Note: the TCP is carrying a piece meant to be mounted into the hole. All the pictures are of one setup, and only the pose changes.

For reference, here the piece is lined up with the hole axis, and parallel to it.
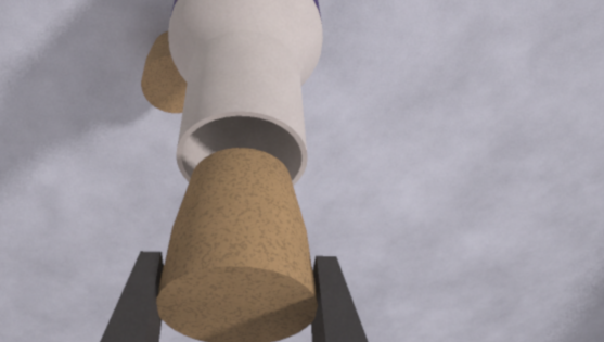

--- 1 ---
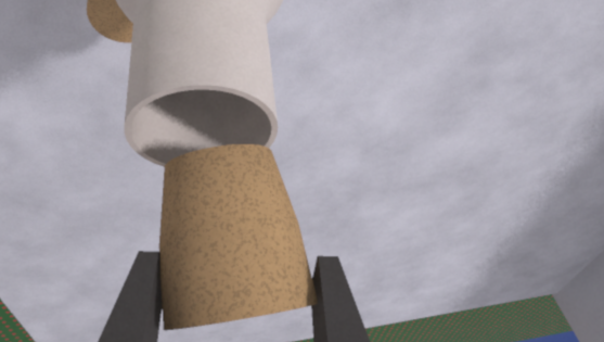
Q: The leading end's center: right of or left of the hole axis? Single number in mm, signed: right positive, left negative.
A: +3.9
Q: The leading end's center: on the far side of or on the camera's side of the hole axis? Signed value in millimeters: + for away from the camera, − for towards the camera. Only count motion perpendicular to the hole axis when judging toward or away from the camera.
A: +5.9
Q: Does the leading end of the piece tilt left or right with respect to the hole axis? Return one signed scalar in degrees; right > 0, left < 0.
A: -7

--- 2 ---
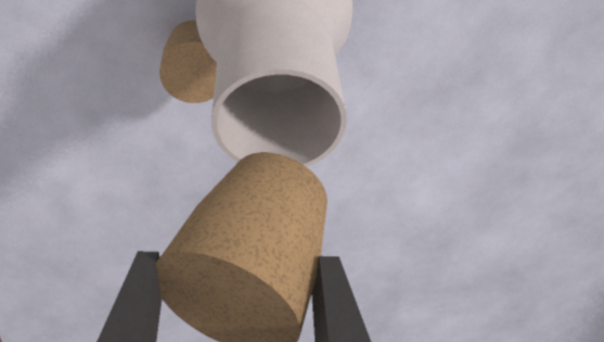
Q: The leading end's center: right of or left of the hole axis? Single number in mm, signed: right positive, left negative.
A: -0.7
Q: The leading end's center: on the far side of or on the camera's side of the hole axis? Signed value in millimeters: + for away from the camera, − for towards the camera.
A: +11.3
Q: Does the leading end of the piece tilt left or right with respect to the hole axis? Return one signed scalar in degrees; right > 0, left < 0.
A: +21

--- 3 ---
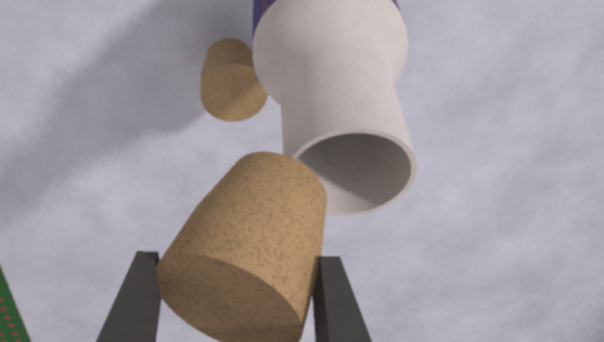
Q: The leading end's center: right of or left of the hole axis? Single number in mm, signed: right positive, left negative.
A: -19.5
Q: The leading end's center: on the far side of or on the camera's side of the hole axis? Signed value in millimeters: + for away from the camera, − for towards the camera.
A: -5.2
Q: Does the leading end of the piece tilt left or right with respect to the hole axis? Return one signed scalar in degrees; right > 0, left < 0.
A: +20

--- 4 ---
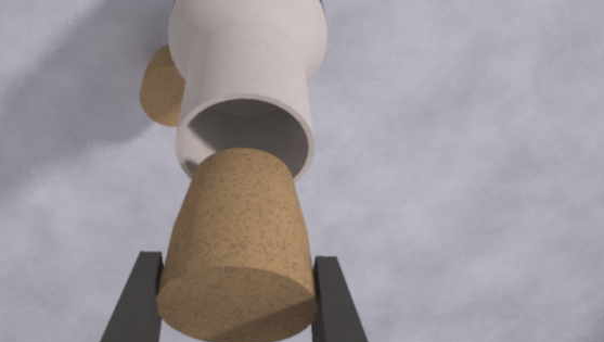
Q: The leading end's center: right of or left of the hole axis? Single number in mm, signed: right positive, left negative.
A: -0.2
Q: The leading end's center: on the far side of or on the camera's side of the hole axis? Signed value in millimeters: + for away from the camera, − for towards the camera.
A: +8.4
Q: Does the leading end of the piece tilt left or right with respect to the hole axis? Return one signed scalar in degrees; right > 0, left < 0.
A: +1

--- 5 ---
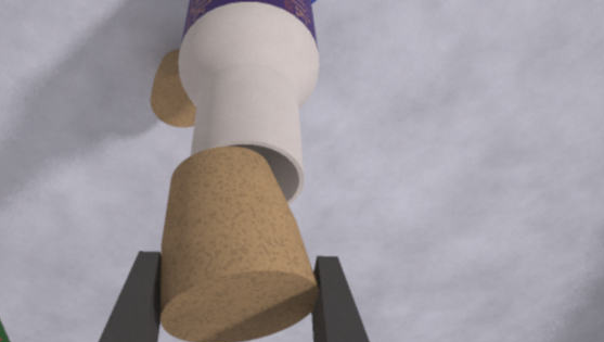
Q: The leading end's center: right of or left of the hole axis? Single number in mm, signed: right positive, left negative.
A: -7.0
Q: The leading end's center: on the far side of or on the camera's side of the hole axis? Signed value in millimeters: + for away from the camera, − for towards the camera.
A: -19.3
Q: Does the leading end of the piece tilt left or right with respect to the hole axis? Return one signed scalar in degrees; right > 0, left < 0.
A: -10

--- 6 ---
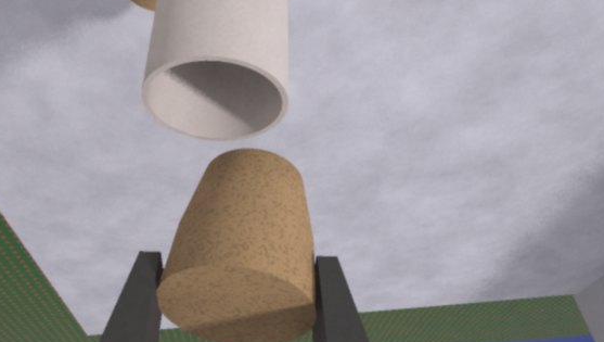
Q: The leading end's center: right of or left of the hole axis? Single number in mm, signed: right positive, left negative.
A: +10.8
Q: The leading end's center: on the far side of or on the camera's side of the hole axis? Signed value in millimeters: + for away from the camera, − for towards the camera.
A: +17.9
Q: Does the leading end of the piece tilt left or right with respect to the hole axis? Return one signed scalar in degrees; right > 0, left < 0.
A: +6

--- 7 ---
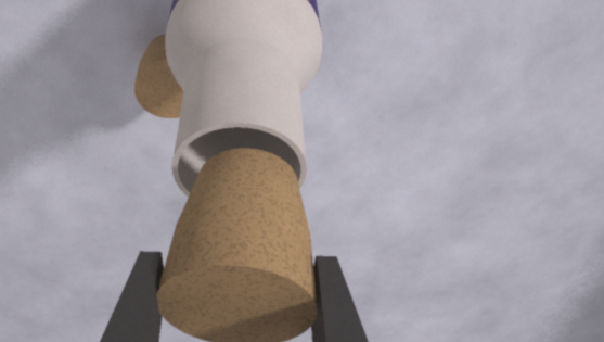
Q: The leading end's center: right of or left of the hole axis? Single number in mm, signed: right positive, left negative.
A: +2.4
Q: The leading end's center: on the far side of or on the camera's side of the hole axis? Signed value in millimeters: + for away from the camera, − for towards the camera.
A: +0.3
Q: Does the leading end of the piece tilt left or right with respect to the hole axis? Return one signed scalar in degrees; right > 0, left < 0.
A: +3
